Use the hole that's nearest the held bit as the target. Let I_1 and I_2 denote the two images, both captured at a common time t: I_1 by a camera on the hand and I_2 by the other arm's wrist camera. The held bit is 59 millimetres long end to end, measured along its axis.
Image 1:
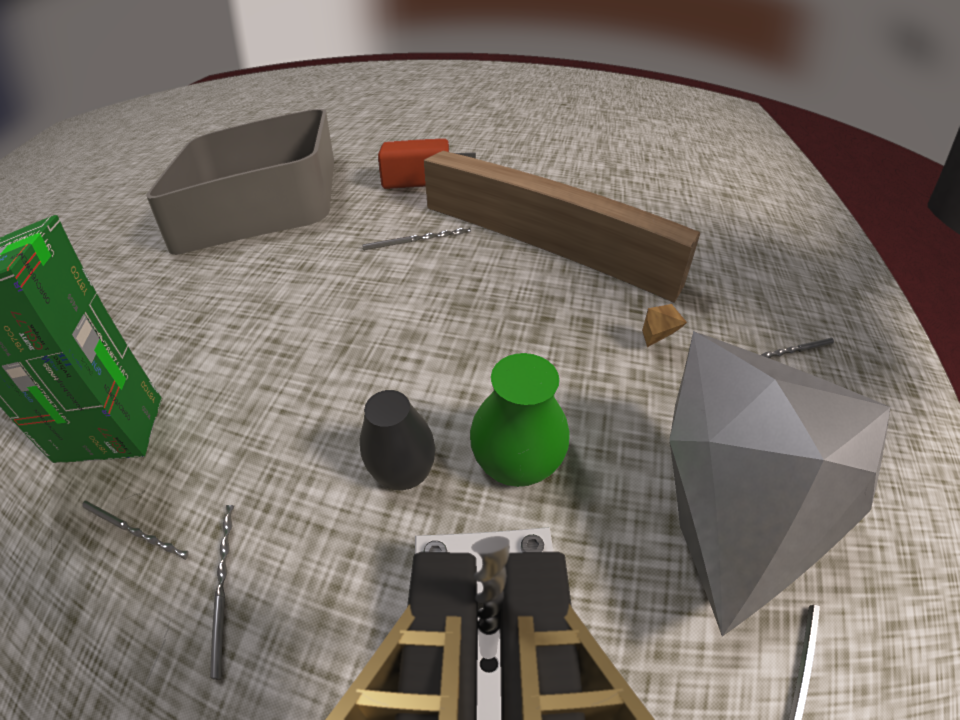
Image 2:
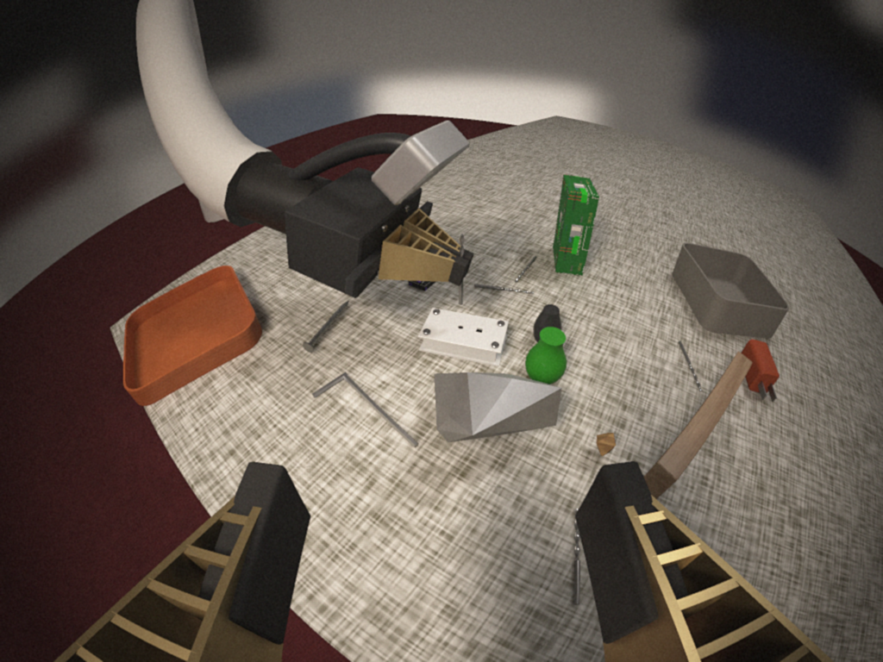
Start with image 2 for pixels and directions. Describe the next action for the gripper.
It's lined up and straight, so slide it straight in.
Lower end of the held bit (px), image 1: [488, 651]
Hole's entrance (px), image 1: [488, 663]
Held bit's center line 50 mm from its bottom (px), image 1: [489, 575]
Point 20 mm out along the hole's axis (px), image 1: [489, 651]
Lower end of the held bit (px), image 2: [460, 303]
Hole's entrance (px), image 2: [460, 326]
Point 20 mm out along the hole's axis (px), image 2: [461, 307]
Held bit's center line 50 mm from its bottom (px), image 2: [461, 245]
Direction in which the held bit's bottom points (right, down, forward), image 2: [0.02, 0.74, 0.68]
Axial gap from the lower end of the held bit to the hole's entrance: 22.8 mm
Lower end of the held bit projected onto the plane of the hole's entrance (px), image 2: [460, 326]
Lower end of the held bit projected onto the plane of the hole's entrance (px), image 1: [487, 664]
